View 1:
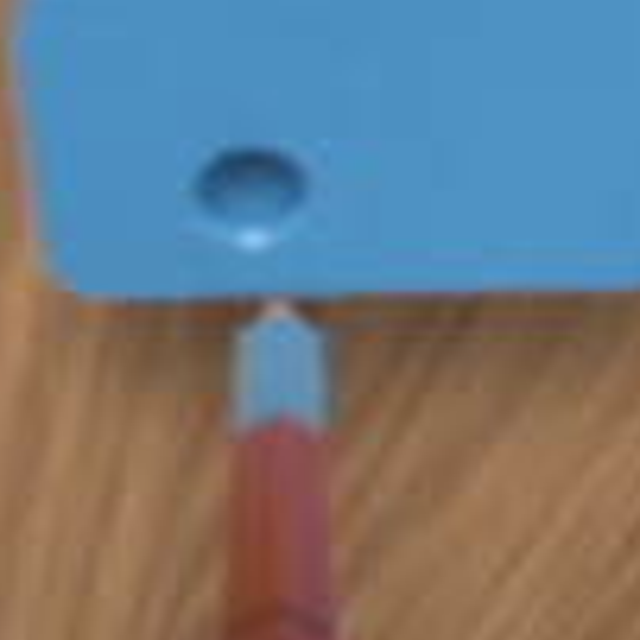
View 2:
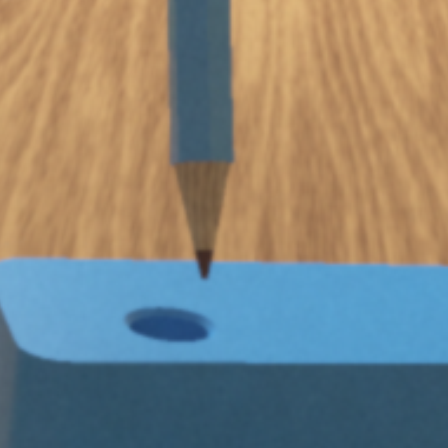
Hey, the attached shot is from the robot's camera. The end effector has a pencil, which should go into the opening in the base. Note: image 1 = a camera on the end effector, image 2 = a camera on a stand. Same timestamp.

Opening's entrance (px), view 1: [251, 198]
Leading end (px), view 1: [278, 298]
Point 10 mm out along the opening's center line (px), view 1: [253, 259]
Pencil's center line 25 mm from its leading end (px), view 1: [278, 386]
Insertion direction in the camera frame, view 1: [-0.03, -0.81, 0.59]
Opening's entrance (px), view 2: [170, 324]
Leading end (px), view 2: [204, 279]
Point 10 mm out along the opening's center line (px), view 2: [177, 261]
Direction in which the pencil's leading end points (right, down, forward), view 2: [0.03, 1.00, -0.09]
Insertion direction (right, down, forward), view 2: [-0.12, 0.95, 0.29]
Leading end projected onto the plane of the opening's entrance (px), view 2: [197, 340]
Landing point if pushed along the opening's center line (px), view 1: [276, 239]
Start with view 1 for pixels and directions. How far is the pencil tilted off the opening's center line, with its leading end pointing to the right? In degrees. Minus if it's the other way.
1
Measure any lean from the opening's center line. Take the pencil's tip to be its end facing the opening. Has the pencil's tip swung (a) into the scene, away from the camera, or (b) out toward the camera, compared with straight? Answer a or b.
a
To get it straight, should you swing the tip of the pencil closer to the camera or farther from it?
closer
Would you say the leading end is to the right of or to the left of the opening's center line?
Right
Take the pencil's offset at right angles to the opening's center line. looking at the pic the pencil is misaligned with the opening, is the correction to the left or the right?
to the left
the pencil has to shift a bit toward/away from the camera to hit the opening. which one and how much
toward, 6.3 mm
